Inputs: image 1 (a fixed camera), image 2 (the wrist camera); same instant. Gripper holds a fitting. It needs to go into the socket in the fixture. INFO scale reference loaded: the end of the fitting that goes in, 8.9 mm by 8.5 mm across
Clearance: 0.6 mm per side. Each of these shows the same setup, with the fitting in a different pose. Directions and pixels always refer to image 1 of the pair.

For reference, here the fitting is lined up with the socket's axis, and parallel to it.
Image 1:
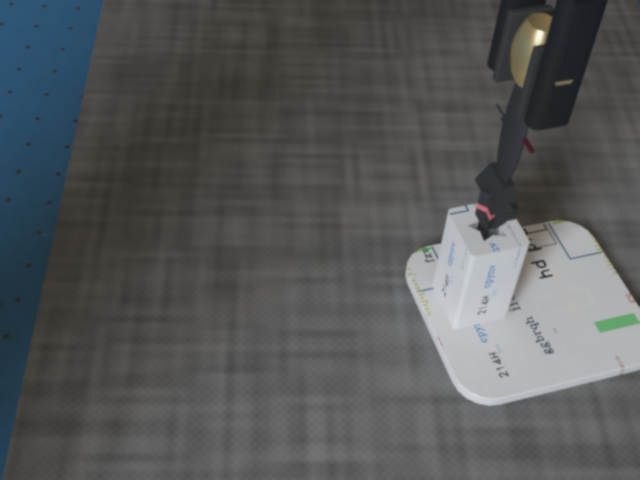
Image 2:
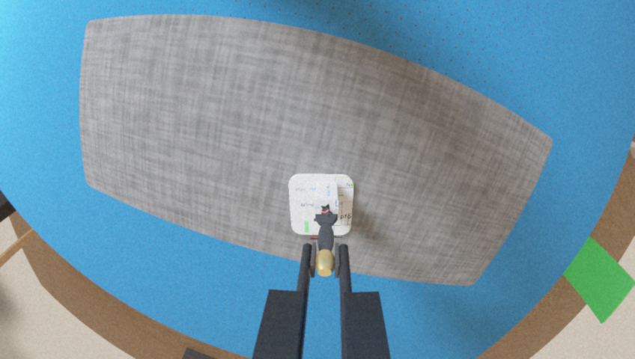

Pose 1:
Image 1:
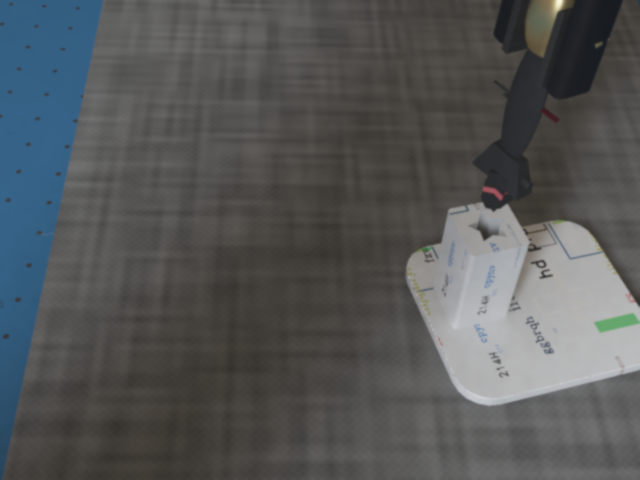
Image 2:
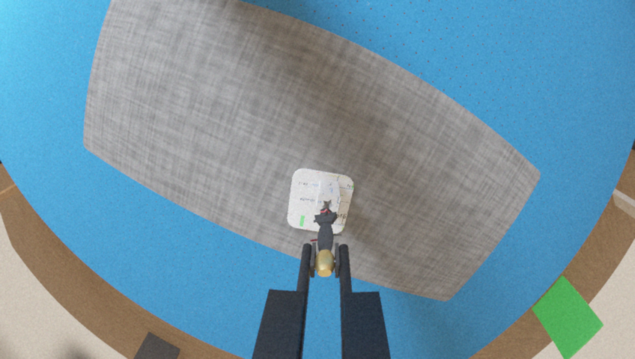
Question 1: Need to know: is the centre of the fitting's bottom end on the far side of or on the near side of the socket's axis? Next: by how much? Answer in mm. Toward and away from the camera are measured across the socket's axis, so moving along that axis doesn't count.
Near side, 3 mm

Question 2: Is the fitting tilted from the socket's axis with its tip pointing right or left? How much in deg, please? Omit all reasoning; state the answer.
Left, 2°
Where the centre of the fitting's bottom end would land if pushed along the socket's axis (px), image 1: [485, 232]
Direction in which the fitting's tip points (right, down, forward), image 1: [-0.09, 0.68, 0.73]
